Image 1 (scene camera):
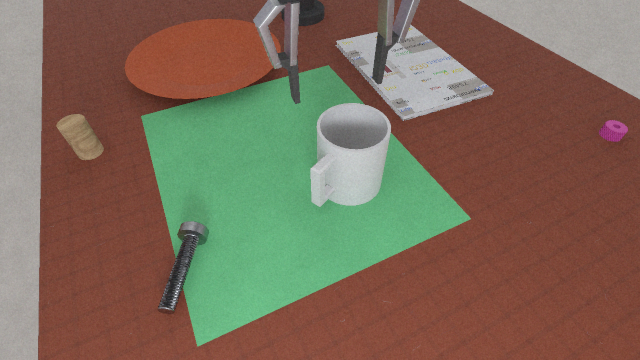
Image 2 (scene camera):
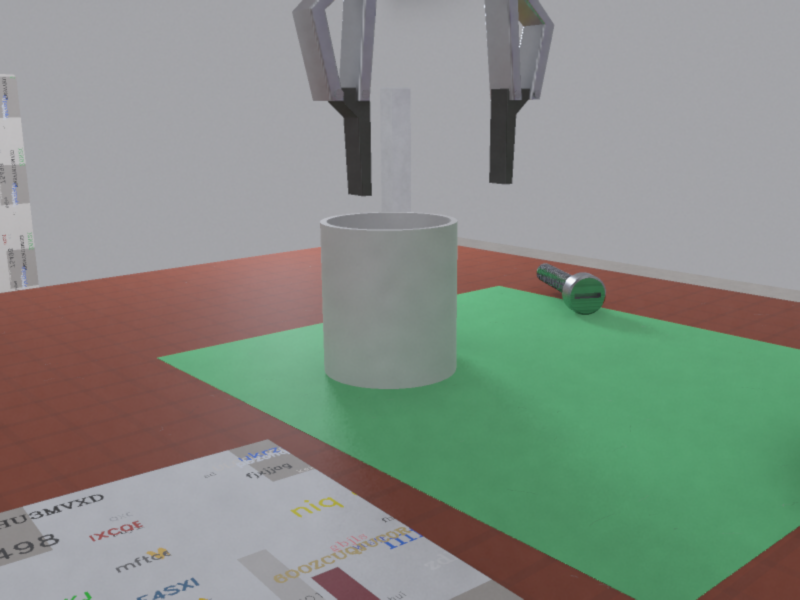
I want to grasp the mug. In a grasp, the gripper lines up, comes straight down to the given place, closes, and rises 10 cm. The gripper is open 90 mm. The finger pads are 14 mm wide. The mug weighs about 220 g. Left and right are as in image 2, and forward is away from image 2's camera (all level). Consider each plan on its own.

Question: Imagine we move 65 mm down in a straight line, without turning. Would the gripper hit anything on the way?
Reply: No

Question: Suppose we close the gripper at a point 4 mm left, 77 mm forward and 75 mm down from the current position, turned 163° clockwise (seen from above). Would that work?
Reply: Yes

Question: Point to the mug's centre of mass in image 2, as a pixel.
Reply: (393, 303)

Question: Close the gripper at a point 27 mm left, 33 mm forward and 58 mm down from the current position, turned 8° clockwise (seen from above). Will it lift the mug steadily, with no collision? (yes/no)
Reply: yes

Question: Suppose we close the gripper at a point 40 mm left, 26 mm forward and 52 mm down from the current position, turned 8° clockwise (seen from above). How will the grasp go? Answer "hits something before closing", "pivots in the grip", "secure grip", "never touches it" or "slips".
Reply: hits something before closing

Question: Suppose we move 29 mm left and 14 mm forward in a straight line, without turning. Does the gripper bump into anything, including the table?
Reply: No

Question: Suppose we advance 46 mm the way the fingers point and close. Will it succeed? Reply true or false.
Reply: false

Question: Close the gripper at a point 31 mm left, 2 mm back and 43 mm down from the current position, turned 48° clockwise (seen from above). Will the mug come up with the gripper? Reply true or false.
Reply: false

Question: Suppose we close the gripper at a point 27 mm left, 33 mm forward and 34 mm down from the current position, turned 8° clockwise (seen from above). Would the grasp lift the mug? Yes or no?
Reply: Yes

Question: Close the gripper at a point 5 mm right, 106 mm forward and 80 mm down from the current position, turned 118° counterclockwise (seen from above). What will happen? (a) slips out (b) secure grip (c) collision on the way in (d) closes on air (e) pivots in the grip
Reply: d
